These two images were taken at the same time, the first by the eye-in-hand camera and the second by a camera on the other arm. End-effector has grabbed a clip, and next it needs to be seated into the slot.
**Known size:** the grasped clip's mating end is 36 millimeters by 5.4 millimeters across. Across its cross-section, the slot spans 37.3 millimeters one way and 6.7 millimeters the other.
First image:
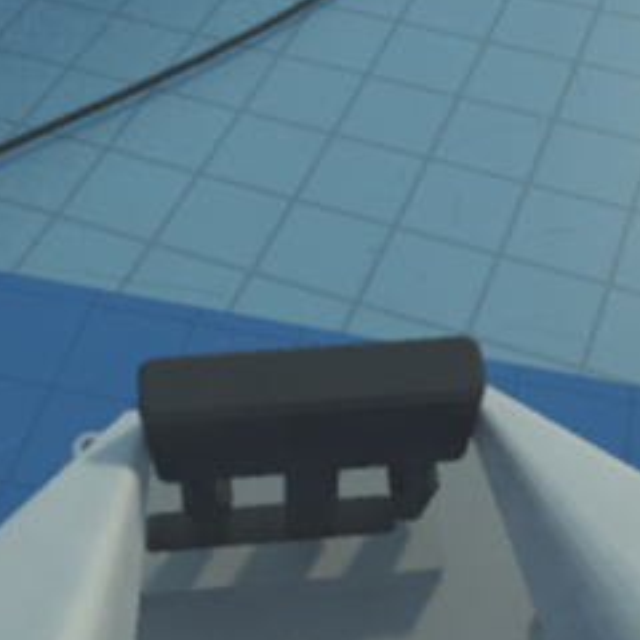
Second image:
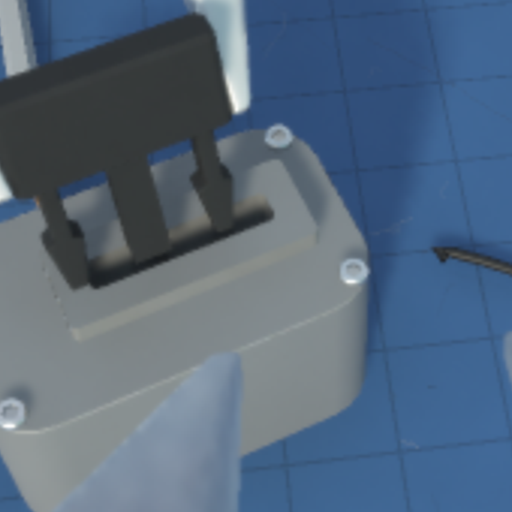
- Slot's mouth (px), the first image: (270, 523)
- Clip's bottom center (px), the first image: (309, 511)
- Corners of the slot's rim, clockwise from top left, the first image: (143, 513), (392, 493), (397, 532), (143, 553)
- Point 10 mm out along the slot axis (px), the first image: (267, 486)
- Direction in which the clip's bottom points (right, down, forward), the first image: [-0.01, 0.51, 0.86]
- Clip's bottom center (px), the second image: (150, 249)
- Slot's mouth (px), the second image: (179, 240)
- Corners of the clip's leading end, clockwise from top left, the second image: (63, 272), (224, 208), (235, 226), (72, 291)
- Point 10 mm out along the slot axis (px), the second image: (174, 212)
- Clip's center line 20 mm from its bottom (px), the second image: (128, 174)
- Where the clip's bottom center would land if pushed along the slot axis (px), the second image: (151, 253)
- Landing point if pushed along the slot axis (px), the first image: (309, 517)
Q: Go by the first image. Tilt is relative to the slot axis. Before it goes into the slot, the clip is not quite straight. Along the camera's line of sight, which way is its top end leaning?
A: Toward the camera
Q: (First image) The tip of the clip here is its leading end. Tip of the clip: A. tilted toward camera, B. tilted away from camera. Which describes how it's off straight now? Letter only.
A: B
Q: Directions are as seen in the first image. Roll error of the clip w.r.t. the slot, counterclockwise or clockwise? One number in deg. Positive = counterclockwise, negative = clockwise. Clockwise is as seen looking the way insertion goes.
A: 0
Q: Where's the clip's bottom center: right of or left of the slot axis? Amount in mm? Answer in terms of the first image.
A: 6.0 mm right
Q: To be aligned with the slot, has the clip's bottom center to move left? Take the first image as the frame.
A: Yes
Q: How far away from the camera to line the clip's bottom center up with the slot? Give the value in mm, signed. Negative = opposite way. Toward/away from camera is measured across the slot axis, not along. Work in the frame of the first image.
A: -0.5
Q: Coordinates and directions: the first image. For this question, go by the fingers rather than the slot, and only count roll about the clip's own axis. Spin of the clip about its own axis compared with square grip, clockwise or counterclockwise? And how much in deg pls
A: 0 degrees
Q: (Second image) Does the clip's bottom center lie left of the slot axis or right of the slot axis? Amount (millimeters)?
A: 5.8 mm left
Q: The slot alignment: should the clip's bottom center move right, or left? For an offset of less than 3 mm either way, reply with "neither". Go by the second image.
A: Right
